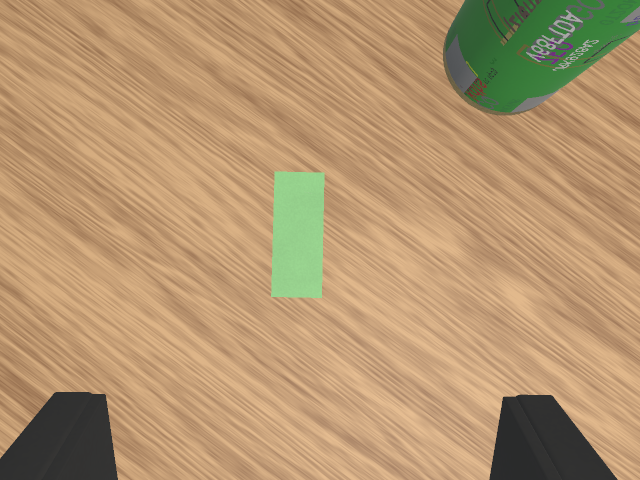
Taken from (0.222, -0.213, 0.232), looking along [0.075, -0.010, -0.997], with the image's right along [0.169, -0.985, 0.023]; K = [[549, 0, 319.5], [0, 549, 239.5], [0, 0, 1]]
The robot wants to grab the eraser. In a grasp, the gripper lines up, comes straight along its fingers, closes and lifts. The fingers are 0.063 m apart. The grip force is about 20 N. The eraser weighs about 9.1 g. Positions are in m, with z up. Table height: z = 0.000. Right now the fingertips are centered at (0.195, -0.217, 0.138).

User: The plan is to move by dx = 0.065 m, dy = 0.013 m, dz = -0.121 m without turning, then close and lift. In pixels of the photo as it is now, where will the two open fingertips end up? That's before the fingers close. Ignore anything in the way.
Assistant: (222, 181) and (381, 183)

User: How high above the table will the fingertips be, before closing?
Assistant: 0.017 m

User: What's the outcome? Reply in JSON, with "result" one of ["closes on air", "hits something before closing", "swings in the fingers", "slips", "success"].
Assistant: {"result": "closes on air"}

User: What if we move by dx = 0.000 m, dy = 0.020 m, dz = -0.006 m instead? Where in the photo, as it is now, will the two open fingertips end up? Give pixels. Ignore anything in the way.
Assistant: (16, 417) and (372, 419)
